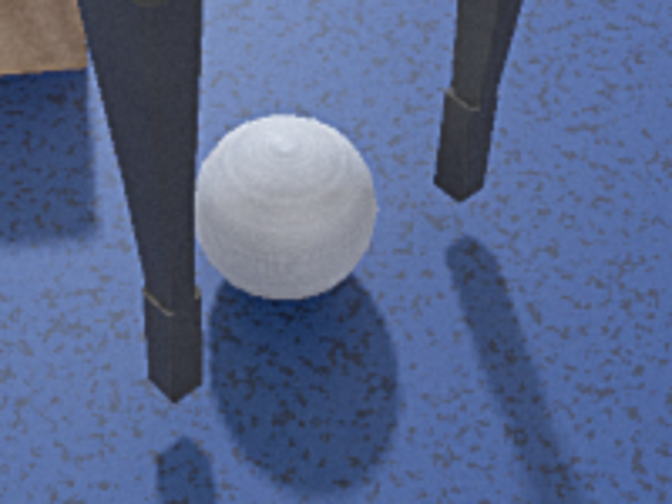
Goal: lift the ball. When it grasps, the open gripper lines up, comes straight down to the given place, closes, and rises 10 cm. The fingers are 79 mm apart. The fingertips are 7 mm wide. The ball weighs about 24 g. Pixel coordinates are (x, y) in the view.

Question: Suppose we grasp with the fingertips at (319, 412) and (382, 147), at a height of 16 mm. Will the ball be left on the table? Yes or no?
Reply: Yes
